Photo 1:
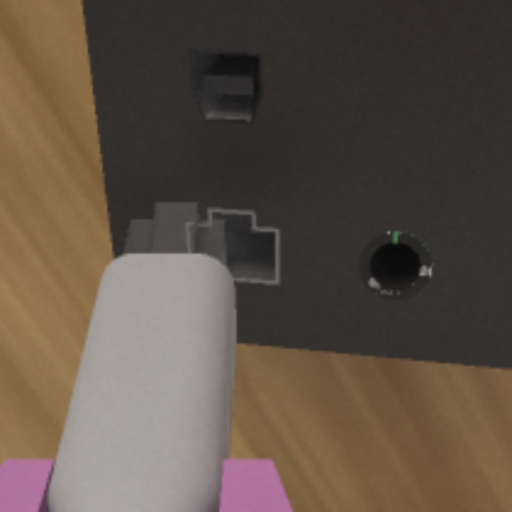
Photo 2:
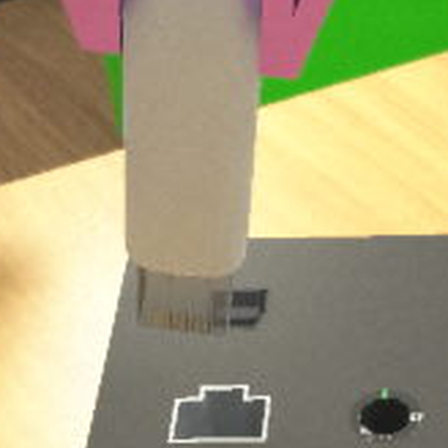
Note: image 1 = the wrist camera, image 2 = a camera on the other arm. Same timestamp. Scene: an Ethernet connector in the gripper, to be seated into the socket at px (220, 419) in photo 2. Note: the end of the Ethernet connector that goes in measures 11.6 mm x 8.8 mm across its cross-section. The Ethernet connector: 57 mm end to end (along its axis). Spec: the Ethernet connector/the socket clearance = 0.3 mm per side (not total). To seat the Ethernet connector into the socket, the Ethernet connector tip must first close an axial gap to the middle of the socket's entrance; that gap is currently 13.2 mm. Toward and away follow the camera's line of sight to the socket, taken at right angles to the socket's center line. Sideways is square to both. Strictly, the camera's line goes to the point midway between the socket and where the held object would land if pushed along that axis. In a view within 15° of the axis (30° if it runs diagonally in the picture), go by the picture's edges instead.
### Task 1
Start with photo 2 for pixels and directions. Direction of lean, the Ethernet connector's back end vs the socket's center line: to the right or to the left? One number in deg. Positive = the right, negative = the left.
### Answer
10
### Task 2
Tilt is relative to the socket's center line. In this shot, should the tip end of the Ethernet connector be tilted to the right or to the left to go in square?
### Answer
It should be tilted to the right.
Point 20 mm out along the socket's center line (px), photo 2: [197, 313]
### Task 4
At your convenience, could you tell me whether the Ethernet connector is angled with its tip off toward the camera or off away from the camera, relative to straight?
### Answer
Away
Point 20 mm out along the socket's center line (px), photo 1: [196, 321]
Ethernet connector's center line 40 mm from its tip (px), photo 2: [193, 83]
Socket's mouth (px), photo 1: [233, 253]
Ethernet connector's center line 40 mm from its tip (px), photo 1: [149, 449]
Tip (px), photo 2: [185, 314]
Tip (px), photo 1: [180, 242]
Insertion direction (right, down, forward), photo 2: [0.02, 0.67, 0.74]
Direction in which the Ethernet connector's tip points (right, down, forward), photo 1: [0.00, -0.70, 0.72]
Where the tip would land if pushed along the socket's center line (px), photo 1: [206, 201]
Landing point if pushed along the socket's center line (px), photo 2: [200, 382]
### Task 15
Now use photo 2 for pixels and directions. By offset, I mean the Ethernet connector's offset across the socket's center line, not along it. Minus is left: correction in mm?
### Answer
1.5 mm
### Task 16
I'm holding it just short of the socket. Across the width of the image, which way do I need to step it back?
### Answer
To the right.
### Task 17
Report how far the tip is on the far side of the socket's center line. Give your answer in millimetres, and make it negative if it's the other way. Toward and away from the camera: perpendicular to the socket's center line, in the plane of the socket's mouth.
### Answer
7.8
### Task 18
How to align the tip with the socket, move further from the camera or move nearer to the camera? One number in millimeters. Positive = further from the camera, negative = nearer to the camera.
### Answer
-7.8
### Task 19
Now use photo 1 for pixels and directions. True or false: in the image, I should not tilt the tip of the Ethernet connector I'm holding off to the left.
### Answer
True
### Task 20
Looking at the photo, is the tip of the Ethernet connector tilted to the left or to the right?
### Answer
To the left.
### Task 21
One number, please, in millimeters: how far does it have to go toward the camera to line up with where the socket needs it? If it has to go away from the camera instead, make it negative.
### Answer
-4.4 mm
